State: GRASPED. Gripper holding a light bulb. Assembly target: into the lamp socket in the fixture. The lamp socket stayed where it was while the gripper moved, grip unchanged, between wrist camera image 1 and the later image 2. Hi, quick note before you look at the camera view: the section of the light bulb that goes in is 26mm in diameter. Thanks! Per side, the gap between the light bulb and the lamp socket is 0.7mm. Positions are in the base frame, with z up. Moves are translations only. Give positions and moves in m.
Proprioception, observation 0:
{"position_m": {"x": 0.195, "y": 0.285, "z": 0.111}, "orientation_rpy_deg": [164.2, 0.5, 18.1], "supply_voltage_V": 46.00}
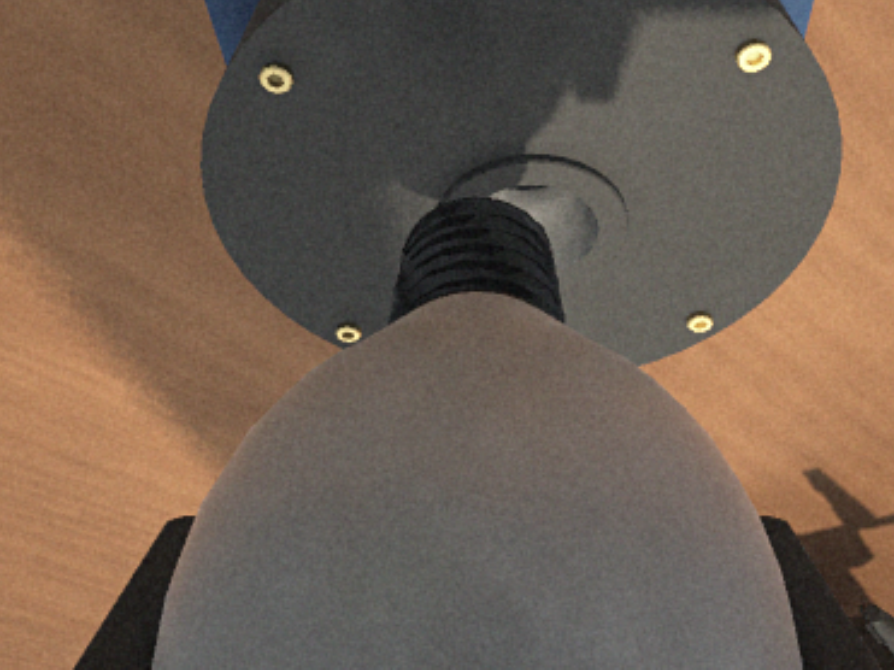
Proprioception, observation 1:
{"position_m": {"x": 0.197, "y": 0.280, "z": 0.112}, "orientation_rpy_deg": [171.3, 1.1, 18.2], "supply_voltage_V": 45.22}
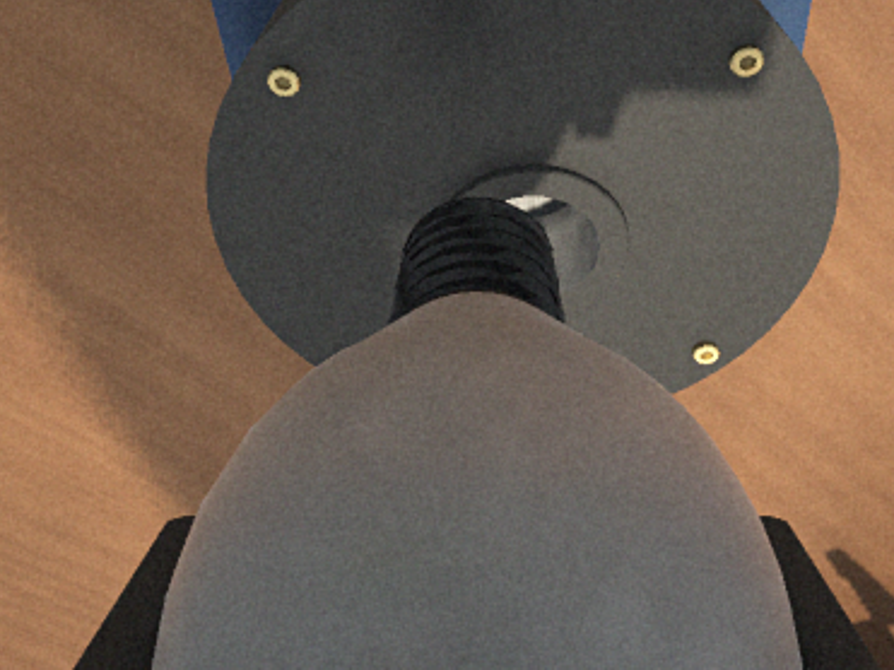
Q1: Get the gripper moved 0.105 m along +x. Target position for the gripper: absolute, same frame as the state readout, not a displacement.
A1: {"x": 0.302, "y": 0.280, "z": 0.112}

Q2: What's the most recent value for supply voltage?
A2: 45.22 V
